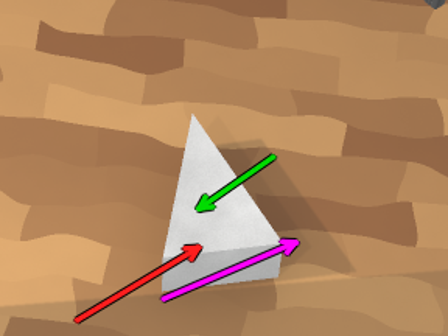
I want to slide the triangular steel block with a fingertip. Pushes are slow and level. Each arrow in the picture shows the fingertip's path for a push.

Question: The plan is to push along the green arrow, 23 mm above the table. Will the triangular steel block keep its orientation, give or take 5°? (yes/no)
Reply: no
